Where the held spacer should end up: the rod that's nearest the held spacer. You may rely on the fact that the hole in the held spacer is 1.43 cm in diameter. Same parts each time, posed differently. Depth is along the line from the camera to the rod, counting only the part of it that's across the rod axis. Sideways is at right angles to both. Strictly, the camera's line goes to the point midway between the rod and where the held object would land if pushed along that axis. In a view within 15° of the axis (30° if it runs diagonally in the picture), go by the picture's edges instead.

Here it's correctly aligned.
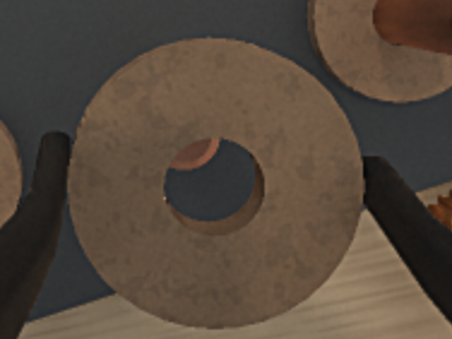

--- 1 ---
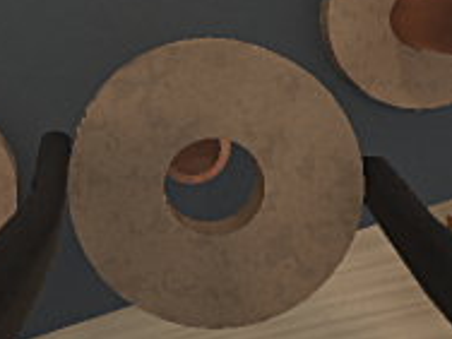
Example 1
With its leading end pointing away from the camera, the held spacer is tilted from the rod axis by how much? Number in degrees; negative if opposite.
0.1
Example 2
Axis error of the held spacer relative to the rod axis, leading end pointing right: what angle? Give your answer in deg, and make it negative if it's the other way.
0.2
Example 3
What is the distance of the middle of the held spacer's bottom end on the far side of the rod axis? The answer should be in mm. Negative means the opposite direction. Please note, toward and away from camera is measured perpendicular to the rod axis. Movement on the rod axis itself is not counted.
0.1
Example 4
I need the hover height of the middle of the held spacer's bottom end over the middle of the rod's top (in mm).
17.1 mm

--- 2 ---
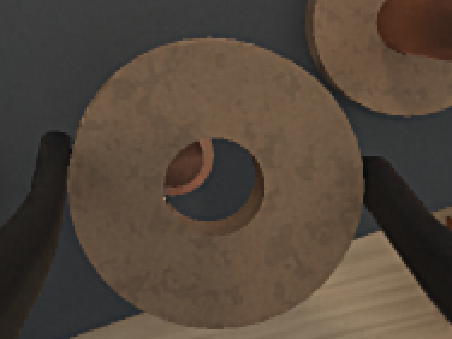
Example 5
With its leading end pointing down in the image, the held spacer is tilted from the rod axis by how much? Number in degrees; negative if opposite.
-0.9
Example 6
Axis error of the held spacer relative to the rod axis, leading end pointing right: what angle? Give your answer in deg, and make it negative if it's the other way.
1.3
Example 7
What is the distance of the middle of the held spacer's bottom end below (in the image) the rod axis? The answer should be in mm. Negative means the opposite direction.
0.3
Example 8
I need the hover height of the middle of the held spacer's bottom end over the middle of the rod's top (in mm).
10.2 mm

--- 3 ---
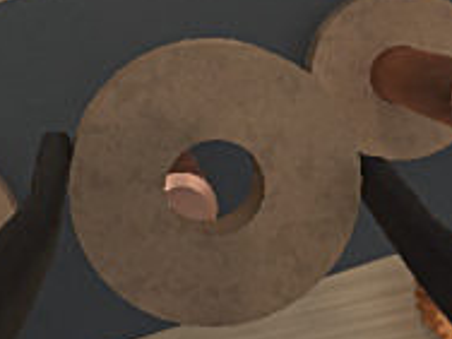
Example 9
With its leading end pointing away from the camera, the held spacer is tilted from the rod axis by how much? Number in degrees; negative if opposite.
-3.4
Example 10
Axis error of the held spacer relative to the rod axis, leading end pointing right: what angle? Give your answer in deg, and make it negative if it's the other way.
-1.9
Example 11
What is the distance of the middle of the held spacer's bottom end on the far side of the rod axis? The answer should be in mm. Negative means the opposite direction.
-12.8
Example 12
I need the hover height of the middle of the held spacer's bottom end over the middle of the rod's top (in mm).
25.8 mm

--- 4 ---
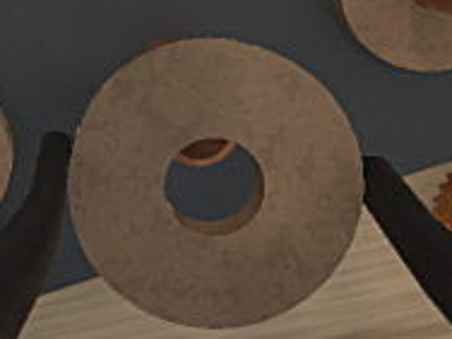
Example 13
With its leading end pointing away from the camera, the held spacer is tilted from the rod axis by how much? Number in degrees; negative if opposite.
6.7
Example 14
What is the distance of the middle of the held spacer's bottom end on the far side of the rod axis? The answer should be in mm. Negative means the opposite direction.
2.7
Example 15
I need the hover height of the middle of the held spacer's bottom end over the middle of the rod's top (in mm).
10.6 mm

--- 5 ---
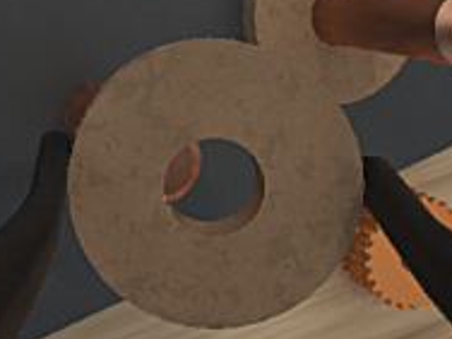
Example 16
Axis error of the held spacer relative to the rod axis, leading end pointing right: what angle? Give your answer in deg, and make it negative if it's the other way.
14.7
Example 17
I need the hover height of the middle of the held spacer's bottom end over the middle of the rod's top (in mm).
6.6 mm

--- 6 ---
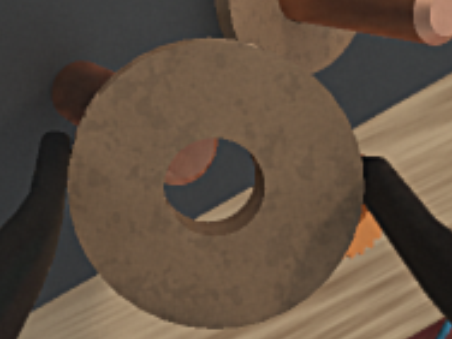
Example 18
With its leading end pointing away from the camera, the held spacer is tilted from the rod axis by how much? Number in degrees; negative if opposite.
23.8
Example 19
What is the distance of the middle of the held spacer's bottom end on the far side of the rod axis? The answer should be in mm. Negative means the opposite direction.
-1.7
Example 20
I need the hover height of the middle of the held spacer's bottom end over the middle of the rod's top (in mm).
9.3 mm

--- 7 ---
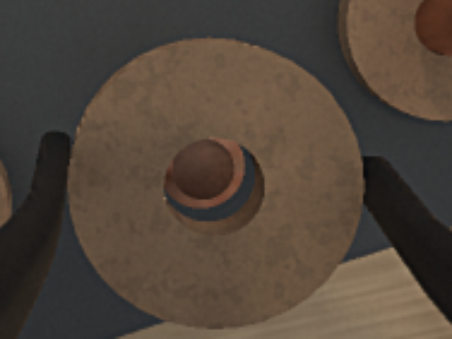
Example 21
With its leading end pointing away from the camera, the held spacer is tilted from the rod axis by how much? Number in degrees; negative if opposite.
0.0
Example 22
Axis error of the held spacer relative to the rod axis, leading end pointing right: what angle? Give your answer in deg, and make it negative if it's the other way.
0.0
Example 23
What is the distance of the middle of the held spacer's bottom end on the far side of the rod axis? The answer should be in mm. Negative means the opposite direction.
-0.1
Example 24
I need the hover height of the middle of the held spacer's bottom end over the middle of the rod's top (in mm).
4.1 mm
